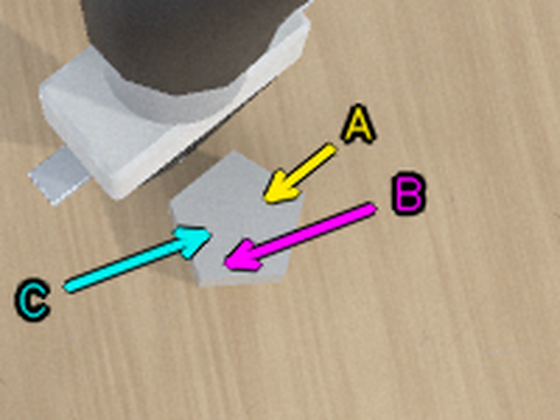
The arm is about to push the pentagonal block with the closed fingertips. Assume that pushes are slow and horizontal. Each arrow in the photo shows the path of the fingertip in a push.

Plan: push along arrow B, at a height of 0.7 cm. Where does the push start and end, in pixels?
From (370, 208) to (231, 262)

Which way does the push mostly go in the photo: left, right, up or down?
left

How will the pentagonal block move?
It slides, and turns clockwise by about 35° (seen from above).
